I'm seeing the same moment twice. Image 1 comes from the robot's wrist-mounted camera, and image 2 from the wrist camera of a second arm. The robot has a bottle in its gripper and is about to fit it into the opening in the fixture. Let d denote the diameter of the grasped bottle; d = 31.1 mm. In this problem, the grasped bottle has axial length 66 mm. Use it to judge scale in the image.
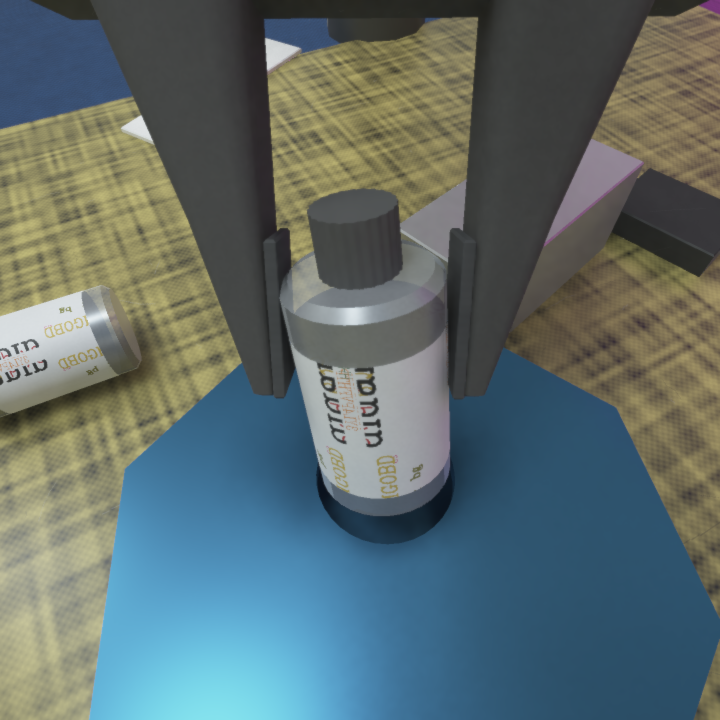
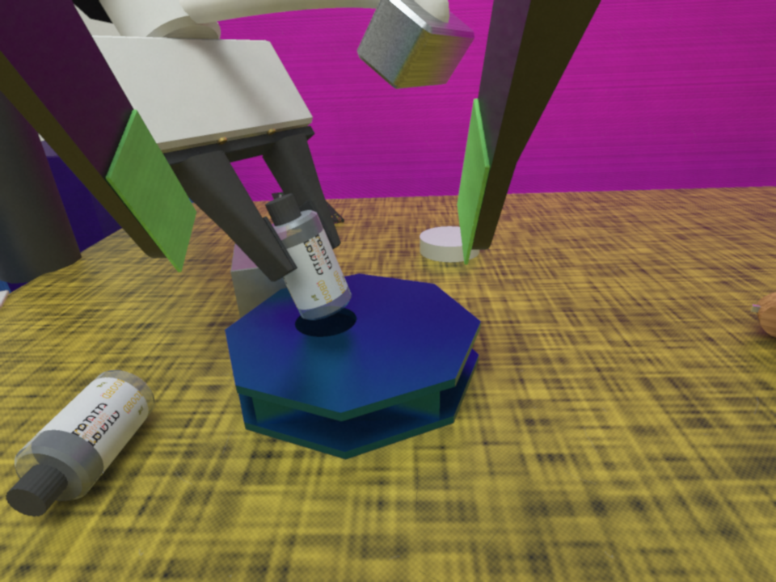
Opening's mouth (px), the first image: x=385, y=473
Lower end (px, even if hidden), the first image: x=385, y=467
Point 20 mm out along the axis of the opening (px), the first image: x=387, y=438
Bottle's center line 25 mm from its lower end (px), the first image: x=375, y=390
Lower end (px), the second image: x=327, y=307
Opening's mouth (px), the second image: x=325, y=320
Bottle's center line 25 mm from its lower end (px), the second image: x=310, y=269
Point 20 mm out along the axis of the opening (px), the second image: x=322, y=290
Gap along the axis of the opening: 9 mm
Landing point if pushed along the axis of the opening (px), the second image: x=329, y=321
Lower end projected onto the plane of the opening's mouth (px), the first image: x=384, y=482
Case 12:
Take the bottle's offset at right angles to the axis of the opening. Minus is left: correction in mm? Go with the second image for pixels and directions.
-2 mm
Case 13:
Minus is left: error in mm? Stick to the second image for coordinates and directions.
2 mm
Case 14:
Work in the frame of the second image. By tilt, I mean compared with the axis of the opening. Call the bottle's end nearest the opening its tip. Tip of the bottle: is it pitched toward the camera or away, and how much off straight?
Toward, 6°
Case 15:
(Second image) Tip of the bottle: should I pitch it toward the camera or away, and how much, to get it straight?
Away, 6°
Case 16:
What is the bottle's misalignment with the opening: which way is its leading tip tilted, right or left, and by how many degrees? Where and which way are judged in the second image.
Right, 17 degrees
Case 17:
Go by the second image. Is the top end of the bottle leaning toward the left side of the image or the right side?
Left side
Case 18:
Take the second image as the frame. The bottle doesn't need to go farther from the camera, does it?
Yes, it does.
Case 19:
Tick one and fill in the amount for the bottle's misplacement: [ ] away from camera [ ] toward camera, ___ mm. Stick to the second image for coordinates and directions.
Toward camera, 2 mm
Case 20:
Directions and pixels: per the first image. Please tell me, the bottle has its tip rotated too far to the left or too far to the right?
Too far to the right.
